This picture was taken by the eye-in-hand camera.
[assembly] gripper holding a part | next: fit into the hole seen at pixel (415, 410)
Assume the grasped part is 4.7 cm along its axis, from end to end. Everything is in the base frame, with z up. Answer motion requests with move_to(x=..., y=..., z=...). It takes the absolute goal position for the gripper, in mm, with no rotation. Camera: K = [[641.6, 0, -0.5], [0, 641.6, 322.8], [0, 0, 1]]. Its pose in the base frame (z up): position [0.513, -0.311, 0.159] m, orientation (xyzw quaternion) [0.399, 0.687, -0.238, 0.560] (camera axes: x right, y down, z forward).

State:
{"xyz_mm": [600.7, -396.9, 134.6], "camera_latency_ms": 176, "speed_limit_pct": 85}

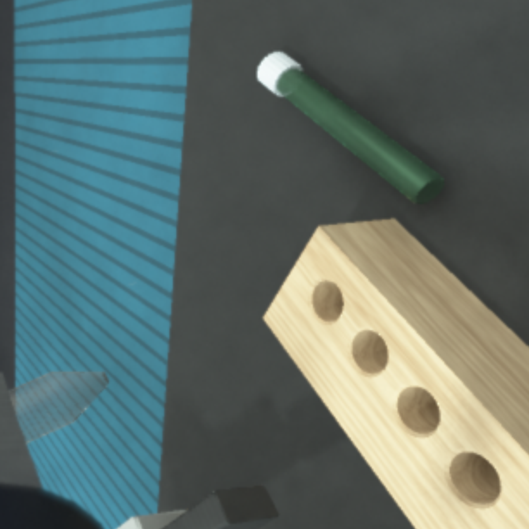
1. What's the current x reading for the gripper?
600.7

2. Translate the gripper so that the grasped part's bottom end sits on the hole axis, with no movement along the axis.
move_to(x=622.8, y=-392.6, z=134.6)
